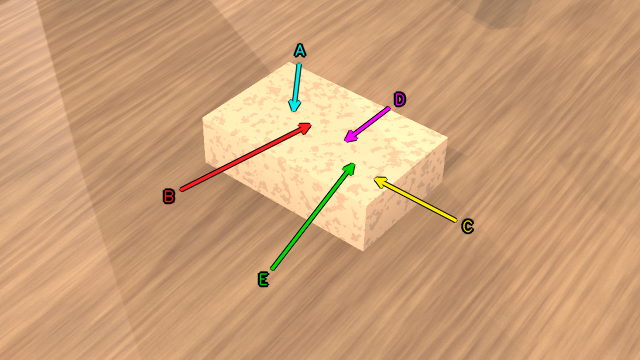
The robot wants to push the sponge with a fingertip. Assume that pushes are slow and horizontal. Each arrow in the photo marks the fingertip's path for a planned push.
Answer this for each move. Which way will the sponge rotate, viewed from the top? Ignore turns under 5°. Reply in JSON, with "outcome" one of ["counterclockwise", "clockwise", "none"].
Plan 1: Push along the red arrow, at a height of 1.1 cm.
{"outcome": "clockwise"}
